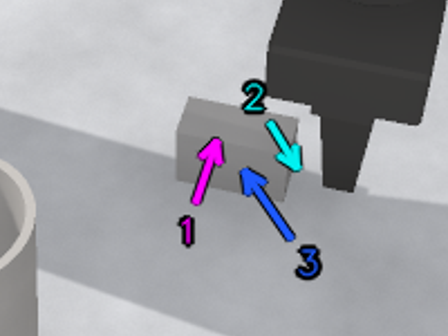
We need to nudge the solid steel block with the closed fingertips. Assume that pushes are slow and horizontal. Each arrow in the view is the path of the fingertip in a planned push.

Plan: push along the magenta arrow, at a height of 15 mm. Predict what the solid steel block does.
It slides, and turns clockwise by about 30° (seen from above).
